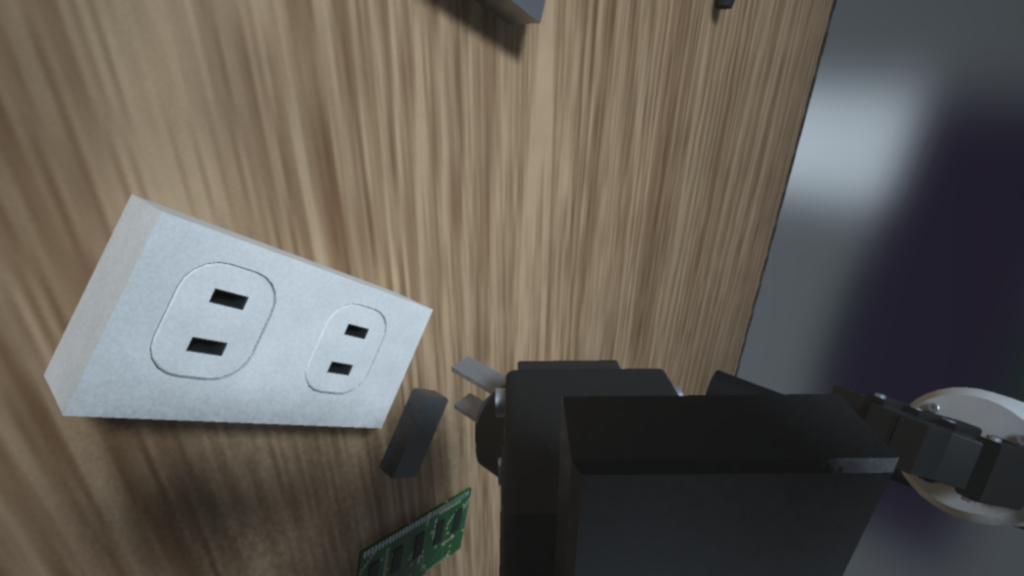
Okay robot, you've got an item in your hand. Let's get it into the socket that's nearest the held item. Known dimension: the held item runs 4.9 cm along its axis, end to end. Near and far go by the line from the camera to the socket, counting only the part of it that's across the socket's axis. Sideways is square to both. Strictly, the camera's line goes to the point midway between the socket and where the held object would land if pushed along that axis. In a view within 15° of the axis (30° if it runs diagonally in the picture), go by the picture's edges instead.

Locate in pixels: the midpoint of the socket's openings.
[348, 350]

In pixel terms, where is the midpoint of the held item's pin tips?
[460, 381]

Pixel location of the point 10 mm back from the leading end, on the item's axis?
[486, 397]

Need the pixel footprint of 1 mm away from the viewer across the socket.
2.4

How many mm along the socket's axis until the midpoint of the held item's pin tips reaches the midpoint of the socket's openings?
43 mm

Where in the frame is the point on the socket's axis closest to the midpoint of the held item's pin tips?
[439, 408]

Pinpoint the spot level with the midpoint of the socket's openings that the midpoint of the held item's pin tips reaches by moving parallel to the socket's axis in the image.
[368, 329]

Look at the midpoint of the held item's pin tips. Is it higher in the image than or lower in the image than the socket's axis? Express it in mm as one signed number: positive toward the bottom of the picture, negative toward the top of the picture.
-9

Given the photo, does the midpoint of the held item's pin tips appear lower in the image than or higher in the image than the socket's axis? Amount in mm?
9 mm higher

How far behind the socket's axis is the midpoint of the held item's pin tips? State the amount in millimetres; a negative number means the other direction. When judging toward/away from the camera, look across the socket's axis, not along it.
2

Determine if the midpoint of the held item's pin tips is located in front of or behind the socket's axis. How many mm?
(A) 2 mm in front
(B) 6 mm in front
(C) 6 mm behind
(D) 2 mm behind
D

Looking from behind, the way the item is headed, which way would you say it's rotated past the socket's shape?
Counterclockwise.

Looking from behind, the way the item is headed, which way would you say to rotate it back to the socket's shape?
Clockwise.
